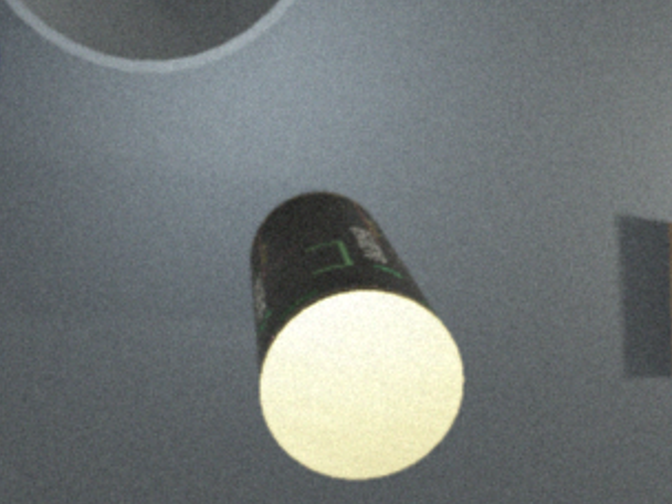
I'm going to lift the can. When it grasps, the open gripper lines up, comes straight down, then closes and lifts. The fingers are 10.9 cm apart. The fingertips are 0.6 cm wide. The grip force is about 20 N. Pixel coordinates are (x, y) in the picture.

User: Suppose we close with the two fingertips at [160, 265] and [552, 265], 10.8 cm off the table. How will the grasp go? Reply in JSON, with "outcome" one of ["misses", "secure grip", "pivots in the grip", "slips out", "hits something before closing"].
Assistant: {"outcome": "slips out"}
